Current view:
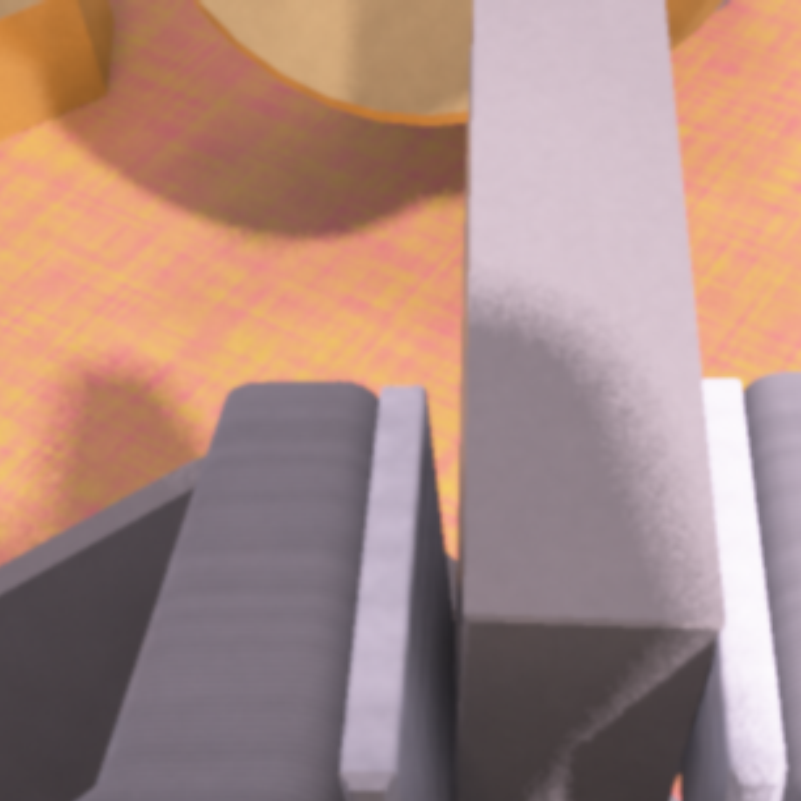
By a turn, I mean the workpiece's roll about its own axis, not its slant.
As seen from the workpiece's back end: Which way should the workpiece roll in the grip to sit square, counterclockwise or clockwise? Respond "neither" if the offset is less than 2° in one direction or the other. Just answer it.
counterclockwise

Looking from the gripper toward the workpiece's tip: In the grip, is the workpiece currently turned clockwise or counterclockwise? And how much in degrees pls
clockwise, 6°

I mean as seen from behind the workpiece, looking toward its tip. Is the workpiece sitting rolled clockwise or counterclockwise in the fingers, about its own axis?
clockwise

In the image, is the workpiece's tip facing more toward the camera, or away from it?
away
